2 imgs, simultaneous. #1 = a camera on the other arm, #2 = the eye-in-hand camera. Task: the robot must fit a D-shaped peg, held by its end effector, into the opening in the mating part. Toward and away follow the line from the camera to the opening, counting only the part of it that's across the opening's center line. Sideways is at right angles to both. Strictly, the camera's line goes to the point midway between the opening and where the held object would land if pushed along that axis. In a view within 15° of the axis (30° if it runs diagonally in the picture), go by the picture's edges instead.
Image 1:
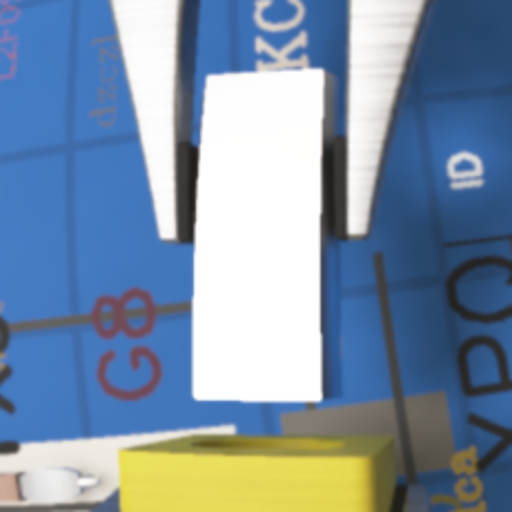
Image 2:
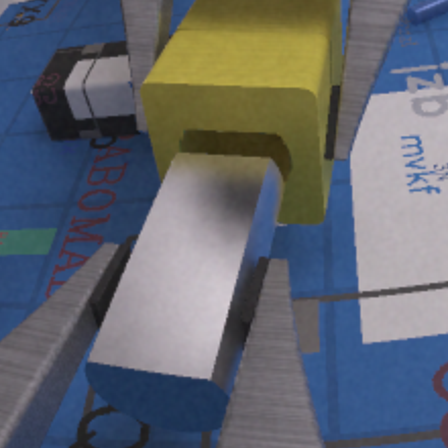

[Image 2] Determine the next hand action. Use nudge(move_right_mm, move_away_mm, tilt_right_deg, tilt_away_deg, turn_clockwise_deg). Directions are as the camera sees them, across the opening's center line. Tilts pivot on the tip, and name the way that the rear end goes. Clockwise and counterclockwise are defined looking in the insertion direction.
nudge(0.0, 0.0, 0, 0, 0)
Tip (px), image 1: (267, 398)
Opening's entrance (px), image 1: (268, 444)
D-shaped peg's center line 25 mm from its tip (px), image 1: (267, 255)
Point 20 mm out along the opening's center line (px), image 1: (266, 329)
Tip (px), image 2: (227, 181)
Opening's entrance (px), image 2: (234, 158)
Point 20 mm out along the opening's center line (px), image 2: (214, 217)
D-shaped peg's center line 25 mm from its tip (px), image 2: (199, 262)
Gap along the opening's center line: 8.1 mm
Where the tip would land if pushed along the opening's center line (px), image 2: (234, 158)
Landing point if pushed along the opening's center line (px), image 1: (268, 444)
